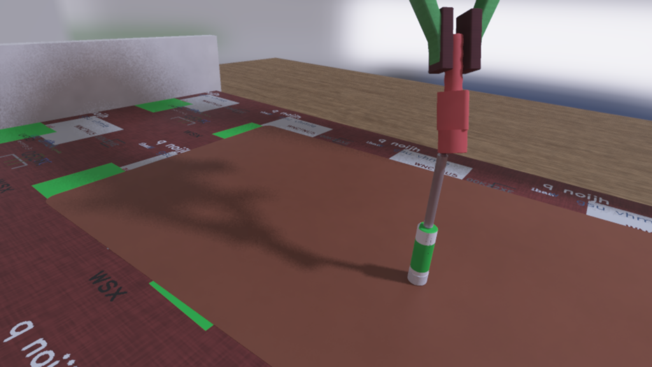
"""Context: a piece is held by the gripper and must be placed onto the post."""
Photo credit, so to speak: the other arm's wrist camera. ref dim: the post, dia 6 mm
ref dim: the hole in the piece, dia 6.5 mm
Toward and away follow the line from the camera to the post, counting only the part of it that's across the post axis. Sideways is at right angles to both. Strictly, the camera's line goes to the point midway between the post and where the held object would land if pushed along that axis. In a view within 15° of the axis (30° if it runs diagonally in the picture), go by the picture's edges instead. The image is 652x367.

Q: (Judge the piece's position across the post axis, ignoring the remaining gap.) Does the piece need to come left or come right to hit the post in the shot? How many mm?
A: Left, 5 mm
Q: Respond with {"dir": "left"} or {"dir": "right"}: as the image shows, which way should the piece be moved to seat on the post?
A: {"dir": "left"}
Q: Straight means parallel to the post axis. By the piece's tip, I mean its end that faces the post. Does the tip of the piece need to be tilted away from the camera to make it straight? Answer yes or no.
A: yes
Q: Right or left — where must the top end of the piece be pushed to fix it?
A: It must be pushed to the right.
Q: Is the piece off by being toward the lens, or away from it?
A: Toward the lens, 4 mm.
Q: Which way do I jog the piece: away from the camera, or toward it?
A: away
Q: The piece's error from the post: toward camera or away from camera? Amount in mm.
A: Toward camera, 4 mm.
